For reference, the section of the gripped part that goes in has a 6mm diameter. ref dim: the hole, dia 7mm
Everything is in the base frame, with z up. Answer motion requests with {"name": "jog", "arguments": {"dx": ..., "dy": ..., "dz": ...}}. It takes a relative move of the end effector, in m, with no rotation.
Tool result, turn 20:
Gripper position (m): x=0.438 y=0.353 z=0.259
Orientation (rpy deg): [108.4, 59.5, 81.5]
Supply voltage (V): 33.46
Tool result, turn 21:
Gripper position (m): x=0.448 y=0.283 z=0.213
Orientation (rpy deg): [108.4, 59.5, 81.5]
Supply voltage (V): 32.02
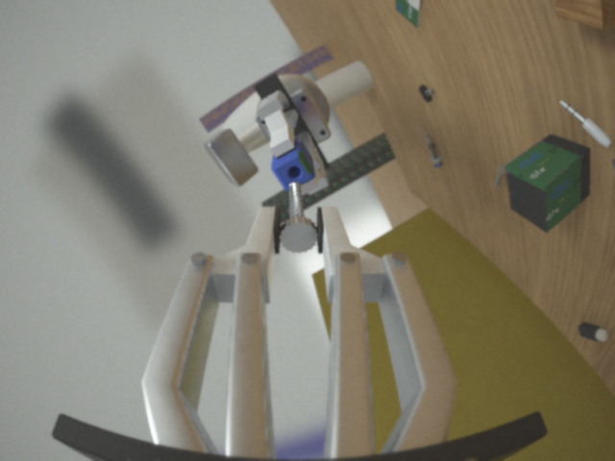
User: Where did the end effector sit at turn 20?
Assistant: x=0.438 y=0.353 z=0.259
